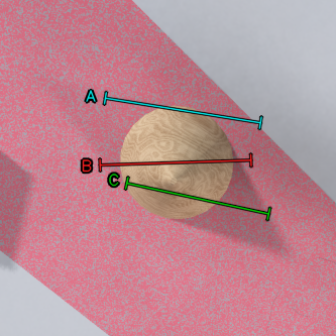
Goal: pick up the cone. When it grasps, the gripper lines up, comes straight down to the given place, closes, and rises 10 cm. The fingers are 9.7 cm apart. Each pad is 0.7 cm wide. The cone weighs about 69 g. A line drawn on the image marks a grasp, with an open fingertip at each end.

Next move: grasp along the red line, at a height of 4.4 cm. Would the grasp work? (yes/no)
no
